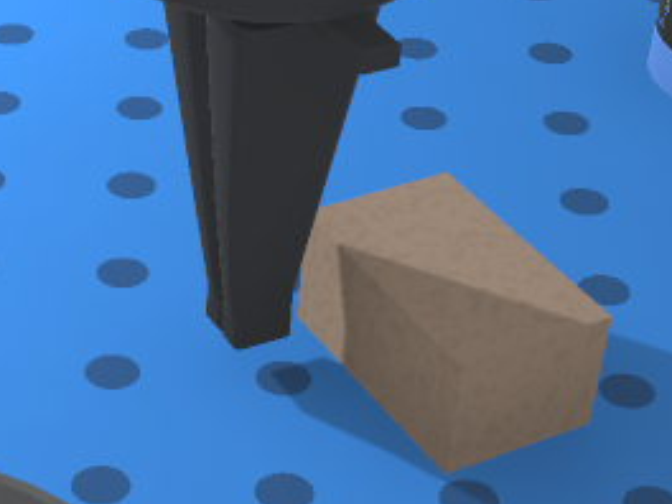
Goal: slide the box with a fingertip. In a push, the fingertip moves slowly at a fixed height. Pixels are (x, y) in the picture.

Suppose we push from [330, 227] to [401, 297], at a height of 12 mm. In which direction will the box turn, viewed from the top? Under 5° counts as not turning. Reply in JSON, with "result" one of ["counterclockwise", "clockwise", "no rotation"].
{"result": "no rotation"}
